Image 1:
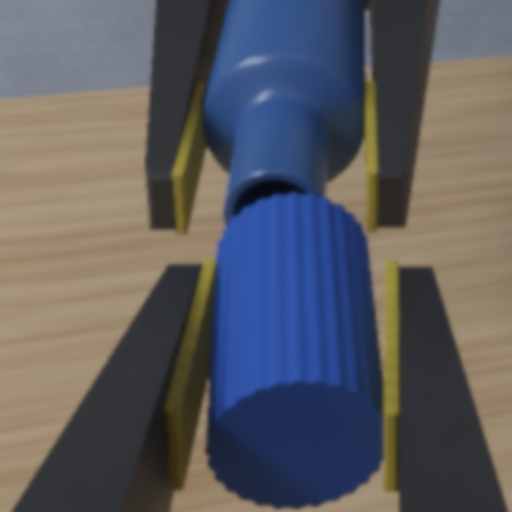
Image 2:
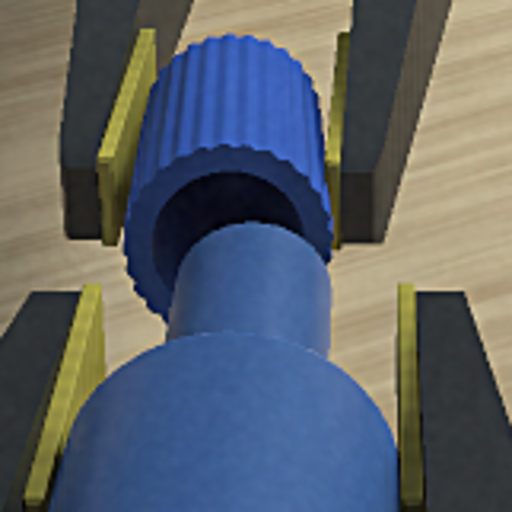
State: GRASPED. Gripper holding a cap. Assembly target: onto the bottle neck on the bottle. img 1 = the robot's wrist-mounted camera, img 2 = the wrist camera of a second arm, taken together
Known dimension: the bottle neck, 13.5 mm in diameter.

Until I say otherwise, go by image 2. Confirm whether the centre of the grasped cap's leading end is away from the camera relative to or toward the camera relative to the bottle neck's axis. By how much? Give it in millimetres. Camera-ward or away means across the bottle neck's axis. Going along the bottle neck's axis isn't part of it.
away, 0.7 mm

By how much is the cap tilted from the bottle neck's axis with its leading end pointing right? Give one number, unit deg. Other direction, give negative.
3

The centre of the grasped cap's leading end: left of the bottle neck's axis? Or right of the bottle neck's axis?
left

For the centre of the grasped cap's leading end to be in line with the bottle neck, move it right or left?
right

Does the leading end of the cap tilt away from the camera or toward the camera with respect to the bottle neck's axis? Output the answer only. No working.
toward

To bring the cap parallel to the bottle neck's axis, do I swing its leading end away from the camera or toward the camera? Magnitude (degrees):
away, 7°
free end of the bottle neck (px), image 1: [274, 215]
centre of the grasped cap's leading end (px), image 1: [292, 253]
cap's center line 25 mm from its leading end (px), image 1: [297, 424]
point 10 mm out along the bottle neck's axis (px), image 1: [268, 264]
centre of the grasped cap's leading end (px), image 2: [228, 243]
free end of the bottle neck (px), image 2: [254, 290]
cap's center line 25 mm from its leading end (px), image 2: [232, 129]
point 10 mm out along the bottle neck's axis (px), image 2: [261, 224]
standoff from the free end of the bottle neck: 7.4 mm
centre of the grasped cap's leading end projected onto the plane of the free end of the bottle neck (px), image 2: [220, 293]
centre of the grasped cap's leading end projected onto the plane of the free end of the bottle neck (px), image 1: [295, 217]

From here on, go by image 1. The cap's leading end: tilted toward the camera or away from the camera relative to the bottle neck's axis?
toward

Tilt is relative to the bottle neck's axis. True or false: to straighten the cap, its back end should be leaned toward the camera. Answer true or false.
true
